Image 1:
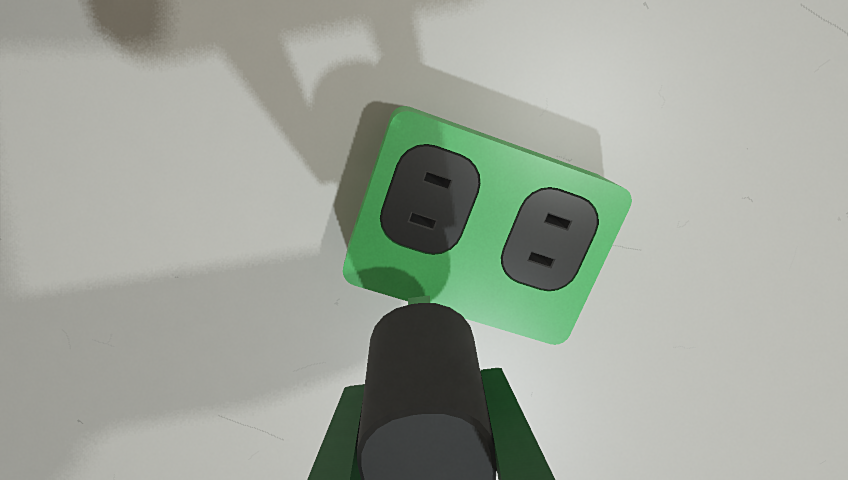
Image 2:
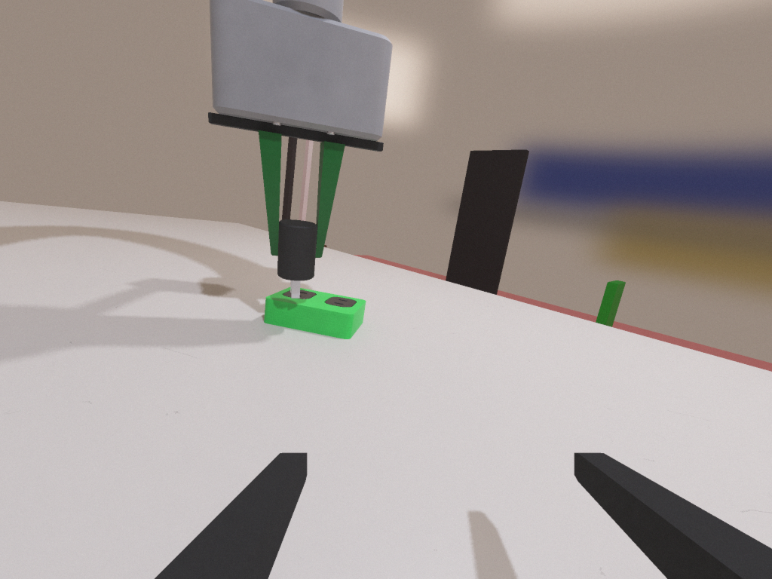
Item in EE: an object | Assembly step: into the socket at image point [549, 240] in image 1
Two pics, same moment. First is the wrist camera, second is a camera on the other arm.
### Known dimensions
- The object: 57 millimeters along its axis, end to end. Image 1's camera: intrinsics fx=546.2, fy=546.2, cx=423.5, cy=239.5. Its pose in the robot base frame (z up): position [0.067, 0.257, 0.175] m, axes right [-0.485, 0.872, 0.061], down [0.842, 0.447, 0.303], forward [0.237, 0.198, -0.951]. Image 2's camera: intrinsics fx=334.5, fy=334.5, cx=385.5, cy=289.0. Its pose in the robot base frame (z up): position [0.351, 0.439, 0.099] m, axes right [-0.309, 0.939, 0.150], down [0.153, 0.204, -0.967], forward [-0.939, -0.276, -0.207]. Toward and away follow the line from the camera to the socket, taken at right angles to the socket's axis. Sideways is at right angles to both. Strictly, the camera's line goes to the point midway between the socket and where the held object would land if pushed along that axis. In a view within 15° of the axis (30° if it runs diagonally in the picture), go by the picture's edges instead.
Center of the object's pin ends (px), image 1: (422, 316)
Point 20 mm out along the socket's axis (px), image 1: (570, 263)
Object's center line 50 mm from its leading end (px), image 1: (426, 442)
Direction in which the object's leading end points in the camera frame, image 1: [-0.02, -0.40, 0.91]
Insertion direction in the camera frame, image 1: [-0.06, -0.30, 0.95]
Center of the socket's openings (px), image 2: (340, 301)
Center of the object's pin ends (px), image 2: (294, 295)
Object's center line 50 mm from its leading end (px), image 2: (297, 232)
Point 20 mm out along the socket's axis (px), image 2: (343, 279)
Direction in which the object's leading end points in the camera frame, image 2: [-0.13, 0.94, 0.32]
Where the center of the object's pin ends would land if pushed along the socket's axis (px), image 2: (294, 304)
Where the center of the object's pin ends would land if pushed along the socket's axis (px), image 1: (420, 306)
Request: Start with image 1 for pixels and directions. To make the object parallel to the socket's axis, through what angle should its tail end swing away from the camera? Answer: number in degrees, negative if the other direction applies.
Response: -5
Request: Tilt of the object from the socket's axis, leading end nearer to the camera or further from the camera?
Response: Nearer
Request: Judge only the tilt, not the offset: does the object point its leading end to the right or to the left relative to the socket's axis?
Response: Right
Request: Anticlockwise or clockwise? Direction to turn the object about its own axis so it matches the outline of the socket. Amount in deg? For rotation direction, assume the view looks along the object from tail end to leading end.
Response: Clockwise, 28°
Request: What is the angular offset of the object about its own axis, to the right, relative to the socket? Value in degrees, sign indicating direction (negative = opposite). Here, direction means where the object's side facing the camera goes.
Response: -28
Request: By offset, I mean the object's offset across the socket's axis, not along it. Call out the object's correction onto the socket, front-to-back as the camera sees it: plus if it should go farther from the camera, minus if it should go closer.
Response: -2.4 mm
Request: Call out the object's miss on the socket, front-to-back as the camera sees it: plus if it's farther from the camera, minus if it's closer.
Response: +2.4 mm
